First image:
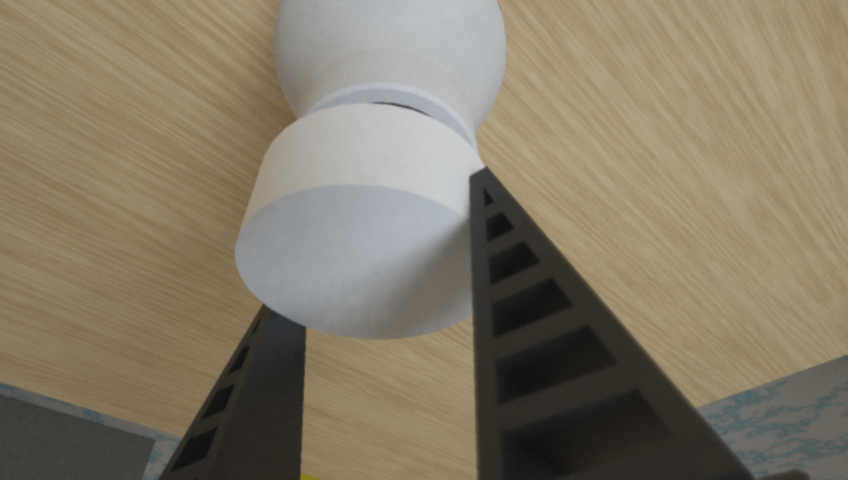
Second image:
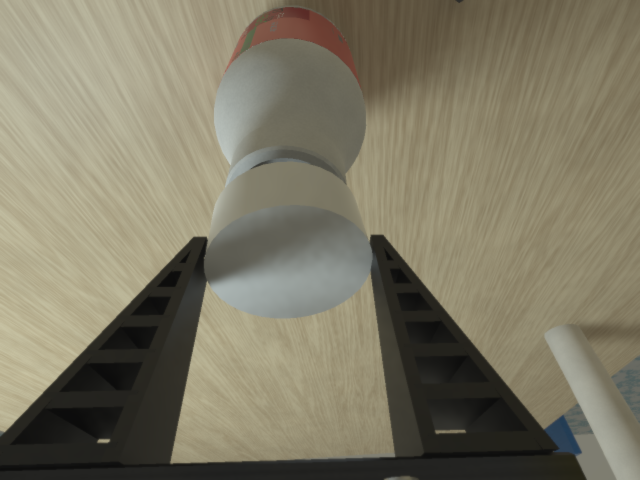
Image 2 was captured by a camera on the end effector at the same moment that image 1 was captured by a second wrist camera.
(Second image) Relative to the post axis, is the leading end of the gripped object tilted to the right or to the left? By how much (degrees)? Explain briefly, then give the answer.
Leading end at (287, 224)
10 mm back along its center line: (289, 246)
If it were straight, that would be at (286, 248)
The difference has a component of 2.6 px to the right
At about 3.37 px/mm, that's 2.6 / 3.37 = 0.8 mm
Its tail end leans asin(0.8 / 10) = 5° that way, so its leading end points to the left
Answer: Left, 5°

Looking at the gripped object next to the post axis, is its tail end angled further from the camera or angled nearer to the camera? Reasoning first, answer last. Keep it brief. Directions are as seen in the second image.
Leading end at (287, 224)
10 mm back along its center line: (289, 246)
If it were straight, that would be at (286, 248)
The difference has a component of 1.3 px nearer to the camera
At about 2.27 px/mm, that's 1.3 / 2.27 = 0.6 mm
Its tail end leans asin(0.6 / 10) = 3° that way, so its leading end points further from the camera
Answer: Nearer

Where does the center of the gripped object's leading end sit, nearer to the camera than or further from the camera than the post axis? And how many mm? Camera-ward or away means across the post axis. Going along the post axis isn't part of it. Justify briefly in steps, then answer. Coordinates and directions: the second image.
The second image: leading end at (287, 224), post at (287, 201)
The first image: leading end at (376, 197), post at (384, 171)
Let g be the gap along the axis, d the offset away from the second image's camera, and s the offset to the right in the second image
s ≈ 0.6 mm
In the second image it looks 7.3 mm out along the axis: 0.64 g + 0.77 d = 7.3
In the first image it looks 5.4 mm out along the axis: 0.61 g - 0.63 d + 0.48 s = 5.4
Solving: g = 9.8 mm, d = 1.4 mm
Answer: Further, 1.4 mm

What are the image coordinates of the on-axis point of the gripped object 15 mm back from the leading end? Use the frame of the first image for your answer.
(370, 256)

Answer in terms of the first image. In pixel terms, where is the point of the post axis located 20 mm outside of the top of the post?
(380, 236)

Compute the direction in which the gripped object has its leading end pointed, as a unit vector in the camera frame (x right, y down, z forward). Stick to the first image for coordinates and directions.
[0.02, -0.77, 0.64]

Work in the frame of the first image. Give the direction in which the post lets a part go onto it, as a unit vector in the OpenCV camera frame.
[-0.02, -0.71, 0.70]

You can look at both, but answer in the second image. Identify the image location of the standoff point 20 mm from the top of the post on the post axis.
(284, 245)

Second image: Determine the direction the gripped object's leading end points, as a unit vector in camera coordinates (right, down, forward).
[-0.11, -0.68, 0.72]

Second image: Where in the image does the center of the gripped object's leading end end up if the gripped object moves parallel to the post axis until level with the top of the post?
(288, 204)

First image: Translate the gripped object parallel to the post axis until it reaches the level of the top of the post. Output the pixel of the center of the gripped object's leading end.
(378, 168)
